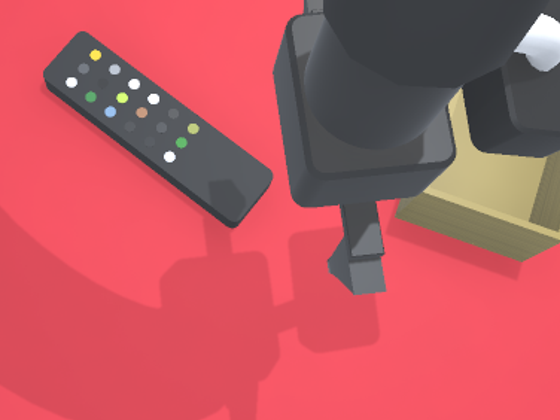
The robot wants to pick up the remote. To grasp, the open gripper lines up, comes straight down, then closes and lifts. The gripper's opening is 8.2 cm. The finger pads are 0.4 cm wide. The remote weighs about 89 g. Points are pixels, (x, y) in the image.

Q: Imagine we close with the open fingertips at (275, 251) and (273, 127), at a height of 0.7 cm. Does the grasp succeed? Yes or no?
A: No
